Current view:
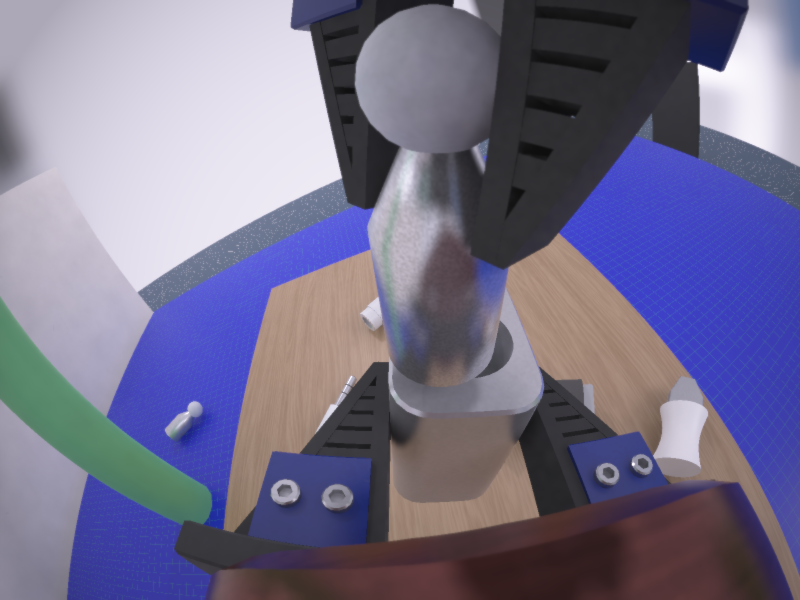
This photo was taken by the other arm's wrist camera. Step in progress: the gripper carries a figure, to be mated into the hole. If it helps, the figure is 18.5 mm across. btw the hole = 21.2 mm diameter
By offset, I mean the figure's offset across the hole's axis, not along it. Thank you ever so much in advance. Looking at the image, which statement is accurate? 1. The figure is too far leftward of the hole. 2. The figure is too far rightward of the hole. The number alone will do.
1
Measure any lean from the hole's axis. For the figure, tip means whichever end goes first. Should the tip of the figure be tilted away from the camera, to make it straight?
No
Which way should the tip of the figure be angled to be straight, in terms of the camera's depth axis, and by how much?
Toward the camera, 6°
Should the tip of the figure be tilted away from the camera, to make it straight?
No
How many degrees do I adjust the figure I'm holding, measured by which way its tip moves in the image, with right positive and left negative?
-3°
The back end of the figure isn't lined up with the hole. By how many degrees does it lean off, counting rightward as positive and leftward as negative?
-3°
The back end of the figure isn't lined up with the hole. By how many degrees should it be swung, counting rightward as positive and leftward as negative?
+3°
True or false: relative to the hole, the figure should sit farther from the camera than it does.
True
